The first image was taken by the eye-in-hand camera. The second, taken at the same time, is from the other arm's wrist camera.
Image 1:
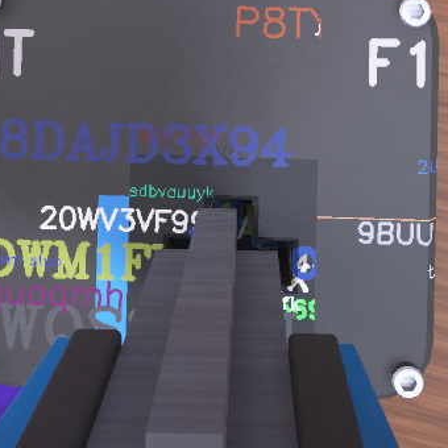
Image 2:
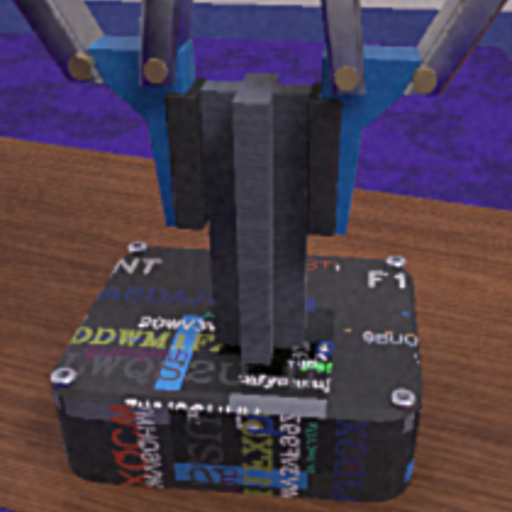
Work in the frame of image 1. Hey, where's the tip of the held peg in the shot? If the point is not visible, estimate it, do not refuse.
x=216, y=269
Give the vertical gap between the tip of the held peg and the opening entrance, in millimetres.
2.3 mm
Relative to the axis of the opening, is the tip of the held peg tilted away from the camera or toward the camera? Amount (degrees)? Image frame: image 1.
0.0°
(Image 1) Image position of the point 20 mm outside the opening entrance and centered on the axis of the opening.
x=226, y=315
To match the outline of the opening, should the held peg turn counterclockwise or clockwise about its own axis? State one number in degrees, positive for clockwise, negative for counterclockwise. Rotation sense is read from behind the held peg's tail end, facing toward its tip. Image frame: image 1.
0.8
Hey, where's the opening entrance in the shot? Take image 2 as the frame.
x=270, y=345
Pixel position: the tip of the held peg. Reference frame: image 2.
x=260, y=338
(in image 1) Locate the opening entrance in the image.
x=229, y=263
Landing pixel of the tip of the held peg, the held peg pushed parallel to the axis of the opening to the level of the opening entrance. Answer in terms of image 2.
x=260, y=345
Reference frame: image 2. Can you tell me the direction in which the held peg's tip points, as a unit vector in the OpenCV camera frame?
[-0.02, 0.81, 0.58]
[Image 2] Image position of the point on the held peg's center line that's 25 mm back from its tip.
x=259, y=251
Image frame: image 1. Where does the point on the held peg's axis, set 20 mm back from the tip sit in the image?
x=210, y=323
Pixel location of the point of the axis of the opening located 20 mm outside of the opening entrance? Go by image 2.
x=269, y=278
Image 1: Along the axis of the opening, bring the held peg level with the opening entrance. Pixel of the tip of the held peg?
x=217, y=264
